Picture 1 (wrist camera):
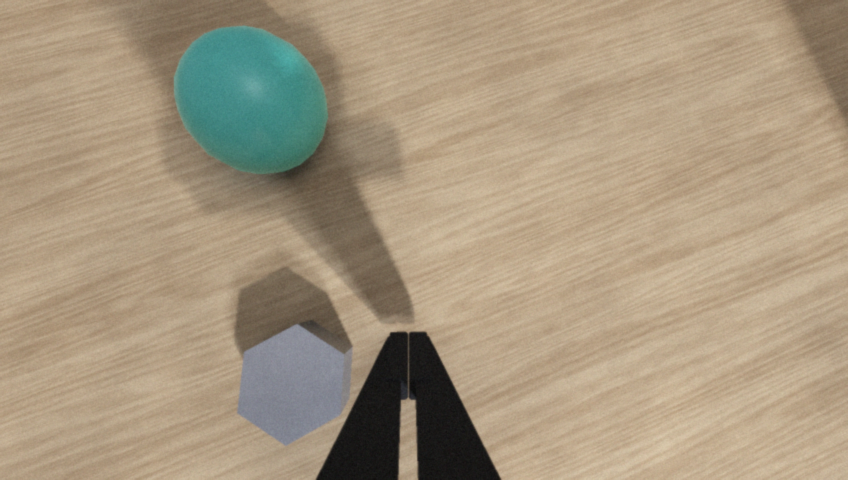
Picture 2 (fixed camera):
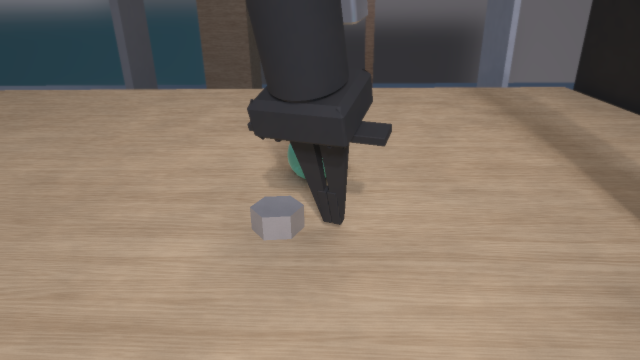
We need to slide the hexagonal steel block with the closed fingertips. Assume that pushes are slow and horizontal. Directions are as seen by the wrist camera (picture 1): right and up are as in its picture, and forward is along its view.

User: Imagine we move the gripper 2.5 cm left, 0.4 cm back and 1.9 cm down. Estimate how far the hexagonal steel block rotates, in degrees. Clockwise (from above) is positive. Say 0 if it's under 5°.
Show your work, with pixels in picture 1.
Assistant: The push goes from (408, 340) to (340, 393).
In picture 1, it goes mostly left.
The center of mass is at (300, 376).
The push's line passes below the center of mass.
Pushing left, below the center of mass, turns it clockwise.
Answer: 26

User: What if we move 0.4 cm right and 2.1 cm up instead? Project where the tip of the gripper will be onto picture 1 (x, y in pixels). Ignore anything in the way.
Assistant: (419, 287)
